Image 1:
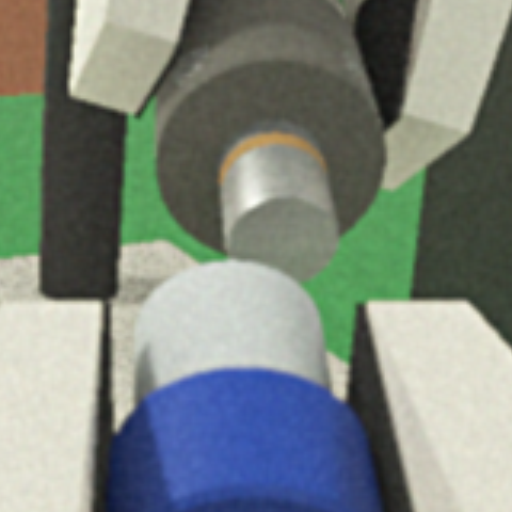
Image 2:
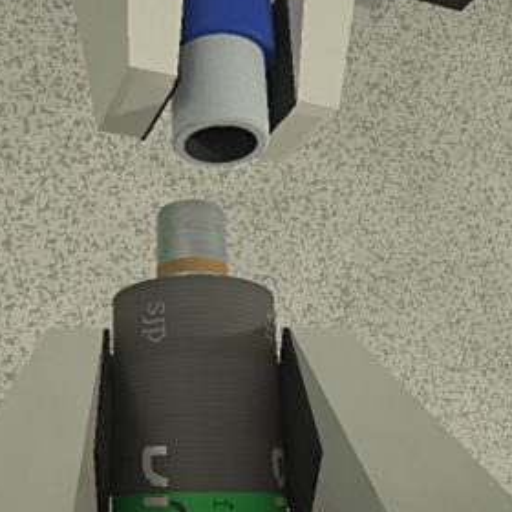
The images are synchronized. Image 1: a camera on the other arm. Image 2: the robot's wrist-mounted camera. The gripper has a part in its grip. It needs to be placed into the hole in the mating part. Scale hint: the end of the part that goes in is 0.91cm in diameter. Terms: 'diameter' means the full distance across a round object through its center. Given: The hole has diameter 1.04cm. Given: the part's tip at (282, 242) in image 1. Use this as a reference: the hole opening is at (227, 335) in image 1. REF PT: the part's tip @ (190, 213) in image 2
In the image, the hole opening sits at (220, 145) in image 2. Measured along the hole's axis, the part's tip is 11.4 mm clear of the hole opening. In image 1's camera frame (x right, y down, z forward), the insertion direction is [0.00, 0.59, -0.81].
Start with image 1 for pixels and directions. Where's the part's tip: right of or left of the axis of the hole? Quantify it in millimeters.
right, 4.9 mm
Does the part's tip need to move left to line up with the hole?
yes
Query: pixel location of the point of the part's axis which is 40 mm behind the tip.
(250, 33)
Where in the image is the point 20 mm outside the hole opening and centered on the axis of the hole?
(216, 191)
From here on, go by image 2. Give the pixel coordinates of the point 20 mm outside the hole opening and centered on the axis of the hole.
(225, 280)
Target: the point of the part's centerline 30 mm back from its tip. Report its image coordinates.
(196, 445)
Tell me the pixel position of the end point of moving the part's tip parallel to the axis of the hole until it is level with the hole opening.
(188, 137)
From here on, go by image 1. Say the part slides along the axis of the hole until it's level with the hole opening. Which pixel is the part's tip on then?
(296, 330)
